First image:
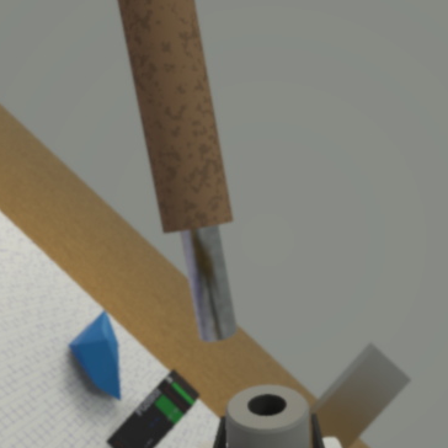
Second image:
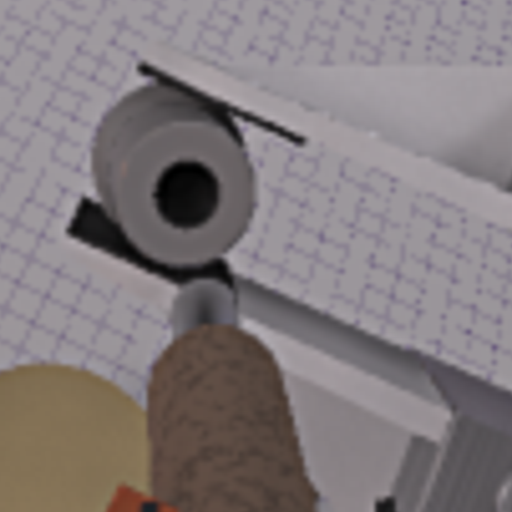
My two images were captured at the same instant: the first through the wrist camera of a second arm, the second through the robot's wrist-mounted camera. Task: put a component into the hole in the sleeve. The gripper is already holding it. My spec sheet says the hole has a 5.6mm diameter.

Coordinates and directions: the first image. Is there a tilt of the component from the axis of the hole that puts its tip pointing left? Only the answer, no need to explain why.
no
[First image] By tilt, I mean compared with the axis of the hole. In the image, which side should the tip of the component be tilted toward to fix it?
Left
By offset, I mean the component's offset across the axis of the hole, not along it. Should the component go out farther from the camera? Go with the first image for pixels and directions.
Yes
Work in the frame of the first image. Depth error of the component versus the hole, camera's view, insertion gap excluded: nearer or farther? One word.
nearer
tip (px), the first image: (218,334)
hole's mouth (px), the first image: (266,404)
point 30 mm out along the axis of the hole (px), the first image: (260,206)
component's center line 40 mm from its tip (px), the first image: (163,38)
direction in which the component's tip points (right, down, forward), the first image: [0.16, 0.98, 0.10]
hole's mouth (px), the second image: (187,194)
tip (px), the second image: (203,310)
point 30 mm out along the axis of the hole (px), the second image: (228,267)
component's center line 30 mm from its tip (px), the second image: (230,499)
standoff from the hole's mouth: 1.2 cm
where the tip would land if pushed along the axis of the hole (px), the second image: (189,276)
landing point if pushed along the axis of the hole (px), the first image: (222,417)
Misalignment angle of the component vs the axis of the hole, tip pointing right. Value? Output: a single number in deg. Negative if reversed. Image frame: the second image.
3
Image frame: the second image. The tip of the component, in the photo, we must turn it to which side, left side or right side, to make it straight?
left
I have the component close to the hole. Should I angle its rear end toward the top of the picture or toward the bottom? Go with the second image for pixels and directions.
Top
